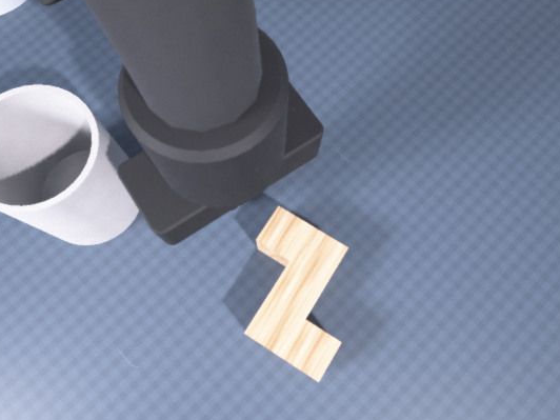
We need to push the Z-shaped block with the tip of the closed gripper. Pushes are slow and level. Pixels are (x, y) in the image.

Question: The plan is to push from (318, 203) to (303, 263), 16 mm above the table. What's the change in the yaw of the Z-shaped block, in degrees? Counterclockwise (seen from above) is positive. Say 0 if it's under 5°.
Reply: 0
